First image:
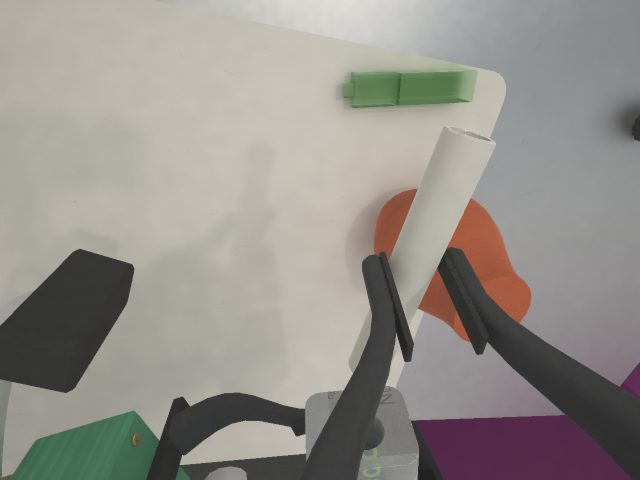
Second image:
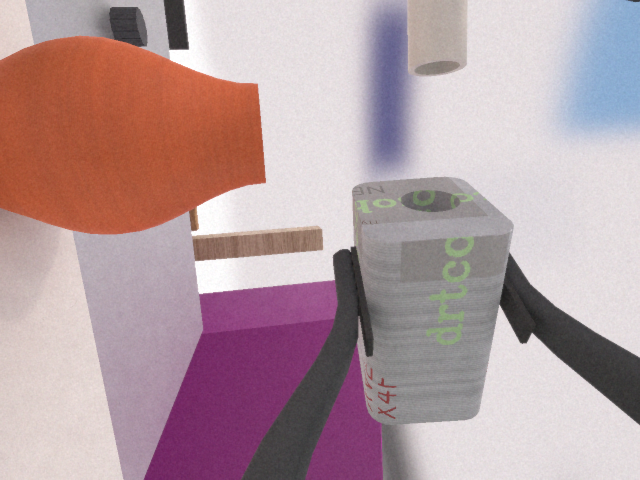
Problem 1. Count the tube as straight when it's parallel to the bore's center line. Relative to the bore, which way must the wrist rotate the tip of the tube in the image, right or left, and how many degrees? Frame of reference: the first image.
Right, 19 degrees
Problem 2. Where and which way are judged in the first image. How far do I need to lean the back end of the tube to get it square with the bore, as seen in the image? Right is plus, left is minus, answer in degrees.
-19°
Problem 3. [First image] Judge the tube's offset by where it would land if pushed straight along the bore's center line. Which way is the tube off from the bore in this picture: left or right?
right
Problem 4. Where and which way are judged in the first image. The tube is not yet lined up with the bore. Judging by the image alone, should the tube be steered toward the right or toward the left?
Toward the left
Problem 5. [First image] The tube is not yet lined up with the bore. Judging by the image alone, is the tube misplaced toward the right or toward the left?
Toward the right
